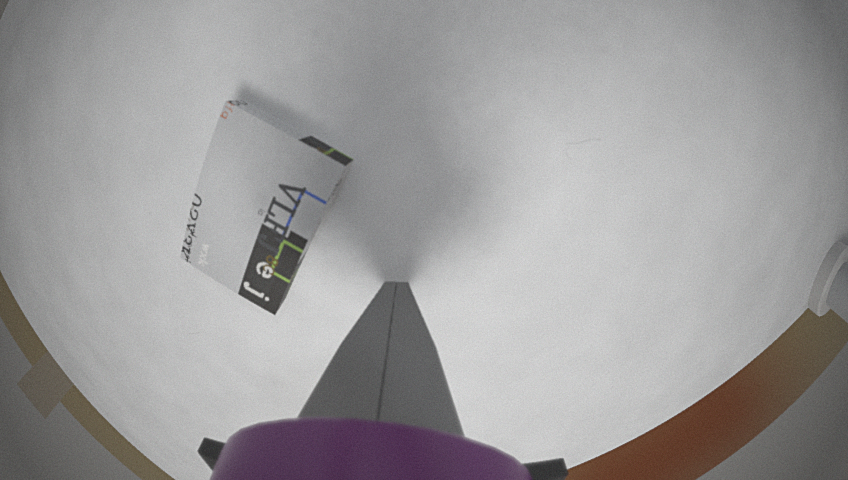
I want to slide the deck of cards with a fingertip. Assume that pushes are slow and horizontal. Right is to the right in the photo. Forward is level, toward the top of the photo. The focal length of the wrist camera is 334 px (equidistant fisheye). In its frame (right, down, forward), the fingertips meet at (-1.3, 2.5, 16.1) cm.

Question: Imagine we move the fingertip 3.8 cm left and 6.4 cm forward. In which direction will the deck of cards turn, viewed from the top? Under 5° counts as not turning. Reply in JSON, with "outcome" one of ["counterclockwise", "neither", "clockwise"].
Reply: {"outcome": "counterclockwise"}

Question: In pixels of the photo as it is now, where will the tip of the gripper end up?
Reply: (305, 161)

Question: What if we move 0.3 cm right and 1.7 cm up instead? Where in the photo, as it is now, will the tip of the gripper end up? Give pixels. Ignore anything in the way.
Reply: (400, 310)

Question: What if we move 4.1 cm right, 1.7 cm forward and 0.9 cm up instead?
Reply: (486, 268)

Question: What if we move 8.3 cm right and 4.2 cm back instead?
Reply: (544, 349)
